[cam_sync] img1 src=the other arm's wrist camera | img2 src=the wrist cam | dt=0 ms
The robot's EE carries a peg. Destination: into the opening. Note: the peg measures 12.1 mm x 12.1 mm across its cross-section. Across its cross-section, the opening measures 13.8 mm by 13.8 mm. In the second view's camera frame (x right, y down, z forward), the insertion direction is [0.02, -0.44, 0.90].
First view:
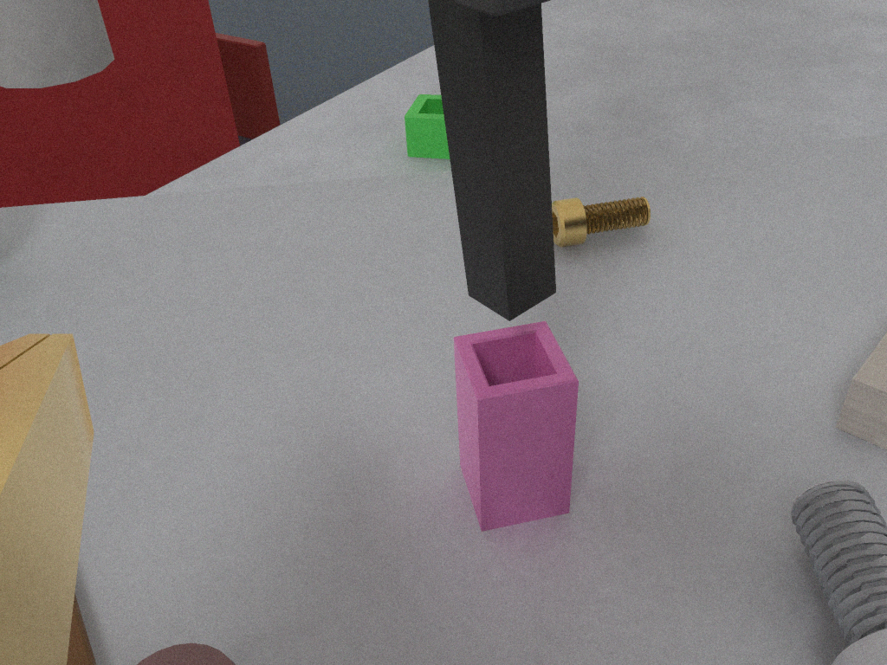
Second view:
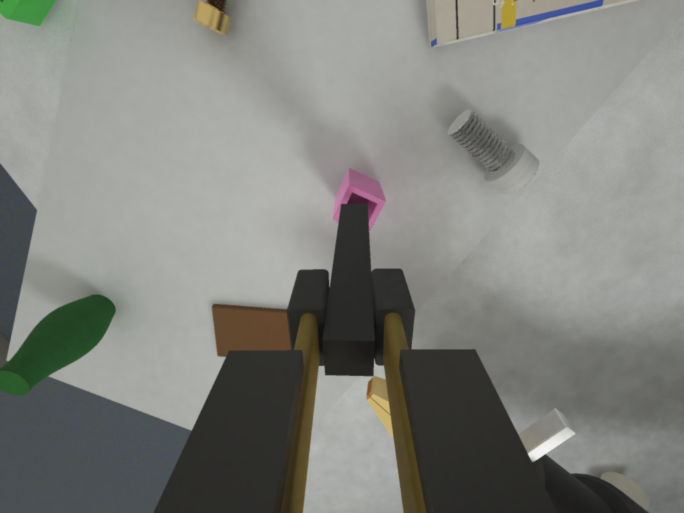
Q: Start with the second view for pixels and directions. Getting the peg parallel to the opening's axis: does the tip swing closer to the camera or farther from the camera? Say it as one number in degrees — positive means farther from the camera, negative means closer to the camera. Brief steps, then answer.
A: If it were straight, the peg would be seen about 19° from end-on
It's seen about 24° from end-on
Its rear end leans 24 - 19 = 5° farther from the camera, so its tip points closer to the camera
Answer: 5

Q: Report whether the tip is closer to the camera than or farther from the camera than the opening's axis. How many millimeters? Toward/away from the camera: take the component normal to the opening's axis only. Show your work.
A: The second view: tip at (354, 216), opening at (358, 210)
The first view: tip at (512, 294), opening at (513, 356)
Let g be the gap along the axis, d the offset away from the second view's camera, and s the offset to the right in the second view
s ≈ -2.4 mm
In the second view it looks 2.4 mm out along the axis: 0.32 g + 0.95 d + 0.02 s = 2.4
In the first view it looks 12.3 mm out along the axis: 0.77 g - 0.46 d - 0.44 s = 12.3
Solving: g = 13.4 mm, d = -1.9 mm
Answer: closer, 1.9 mm

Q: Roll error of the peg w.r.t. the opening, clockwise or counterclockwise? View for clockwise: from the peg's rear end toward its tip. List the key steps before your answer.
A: Across its tip, its midline runs from (341, 216) to (367, 216)
Matched to the opening, that would run from (342, 210) to (366, 221)
So it's rolled about 26° counterclockwise
Answer: counterclockwise

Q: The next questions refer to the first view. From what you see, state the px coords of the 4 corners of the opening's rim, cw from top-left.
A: (472, 342), (536, 331), (557, 372), (489, 384)

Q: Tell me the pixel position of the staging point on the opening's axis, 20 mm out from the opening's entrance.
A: (514, 274)

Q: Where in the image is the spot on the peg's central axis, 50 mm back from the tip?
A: (487, 37)

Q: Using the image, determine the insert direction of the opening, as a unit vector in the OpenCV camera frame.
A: [0.05, 0.79, 0.61]

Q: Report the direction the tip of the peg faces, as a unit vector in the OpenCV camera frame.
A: [0.13, 0.77, 0.62]

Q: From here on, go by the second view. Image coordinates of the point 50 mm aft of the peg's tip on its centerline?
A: (352, 276)

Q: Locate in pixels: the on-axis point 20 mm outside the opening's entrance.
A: (360, 224)

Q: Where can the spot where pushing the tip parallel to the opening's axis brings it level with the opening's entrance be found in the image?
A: (353, 207)

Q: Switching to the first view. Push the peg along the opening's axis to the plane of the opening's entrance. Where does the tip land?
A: (511, 347)

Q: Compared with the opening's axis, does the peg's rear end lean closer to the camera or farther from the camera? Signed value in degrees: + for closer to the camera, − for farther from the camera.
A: 1

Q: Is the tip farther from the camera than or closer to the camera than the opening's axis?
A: farther

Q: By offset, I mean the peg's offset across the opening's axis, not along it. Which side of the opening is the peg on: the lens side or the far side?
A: the far side
